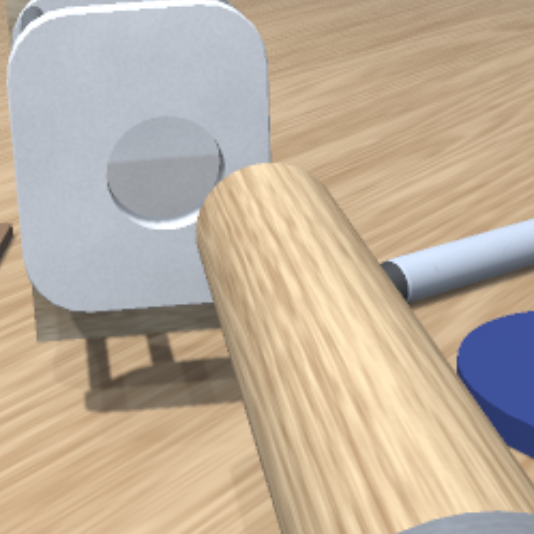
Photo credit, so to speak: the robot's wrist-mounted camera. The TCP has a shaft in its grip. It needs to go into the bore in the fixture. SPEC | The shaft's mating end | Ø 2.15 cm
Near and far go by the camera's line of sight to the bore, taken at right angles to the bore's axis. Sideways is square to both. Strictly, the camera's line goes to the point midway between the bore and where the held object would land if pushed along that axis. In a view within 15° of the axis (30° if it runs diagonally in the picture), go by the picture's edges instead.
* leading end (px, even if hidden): (266,228)
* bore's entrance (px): (166,173)
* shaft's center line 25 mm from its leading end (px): (303,304)
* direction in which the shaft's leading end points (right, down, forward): [0.01, -0.25, 0.97]
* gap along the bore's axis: 50.5 mm
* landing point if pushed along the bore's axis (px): (211,137)
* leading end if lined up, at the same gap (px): (205,275)
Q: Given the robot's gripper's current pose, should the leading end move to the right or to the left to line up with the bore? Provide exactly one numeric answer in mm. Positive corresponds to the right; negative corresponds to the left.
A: -11.3
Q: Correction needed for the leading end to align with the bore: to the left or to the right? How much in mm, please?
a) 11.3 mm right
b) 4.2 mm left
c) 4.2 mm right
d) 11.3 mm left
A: d
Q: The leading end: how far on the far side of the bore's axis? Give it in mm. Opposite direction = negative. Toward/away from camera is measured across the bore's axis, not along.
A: -2.8
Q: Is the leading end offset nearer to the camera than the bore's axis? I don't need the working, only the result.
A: yes
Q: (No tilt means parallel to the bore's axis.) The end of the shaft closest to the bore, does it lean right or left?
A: It leans right.
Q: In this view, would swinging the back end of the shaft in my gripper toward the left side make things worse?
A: Yes
